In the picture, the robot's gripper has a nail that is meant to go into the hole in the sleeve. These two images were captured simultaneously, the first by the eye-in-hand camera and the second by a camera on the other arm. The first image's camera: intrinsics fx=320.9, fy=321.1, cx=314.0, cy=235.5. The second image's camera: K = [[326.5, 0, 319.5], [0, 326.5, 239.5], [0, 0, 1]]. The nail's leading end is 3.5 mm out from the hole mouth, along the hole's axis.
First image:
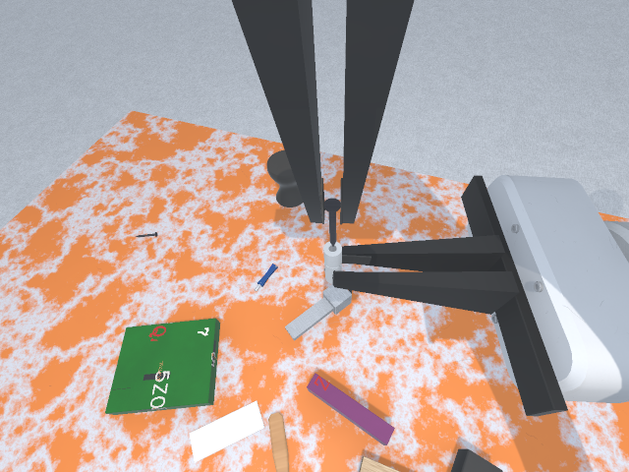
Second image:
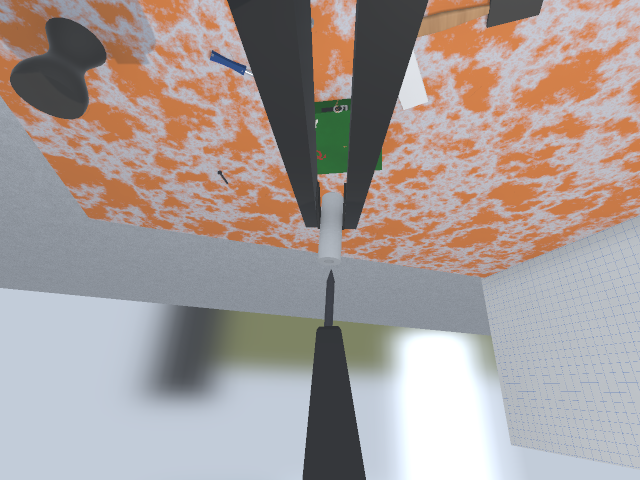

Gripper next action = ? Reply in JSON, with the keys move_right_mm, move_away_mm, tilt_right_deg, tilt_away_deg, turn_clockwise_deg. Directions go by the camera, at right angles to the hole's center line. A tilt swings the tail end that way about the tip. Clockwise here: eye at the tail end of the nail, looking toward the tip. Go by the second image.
{"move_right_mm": -1.0, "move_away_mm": 0.3, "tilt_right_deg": 0, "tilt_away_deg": 0, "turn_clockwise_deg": 0}

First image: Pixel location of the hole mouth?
(332, 248)

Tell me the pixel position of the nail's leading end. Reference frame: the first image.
(333, 246)

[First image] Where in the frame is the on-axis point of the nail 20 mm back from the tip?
(332, 221)

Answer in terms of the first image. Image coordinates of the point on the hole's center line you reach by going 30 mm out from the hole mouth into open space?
(331, 210)

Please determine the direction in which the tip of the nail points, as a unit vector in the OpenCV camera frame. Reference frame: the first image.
[0.06, 0.58, 0.81]

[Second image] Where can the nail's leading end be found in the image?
(331, 269)

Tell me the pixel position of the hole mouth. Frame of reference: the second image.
(329, 261)

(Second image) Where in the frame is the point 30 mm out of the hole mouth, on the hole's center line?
(324, 338)

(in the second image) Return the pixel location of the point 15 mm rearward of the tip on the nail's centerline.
(329, 307)

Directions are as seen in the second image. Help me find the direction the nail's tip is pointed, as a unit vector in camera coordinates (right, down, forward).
[0.06, -0.90, 0.42]

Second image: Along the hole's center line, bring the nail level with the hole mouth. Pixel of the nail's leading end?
(331, 261)

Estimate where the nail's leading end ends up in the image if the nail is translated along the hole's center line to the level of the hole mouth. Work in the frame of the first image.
(333, 250)
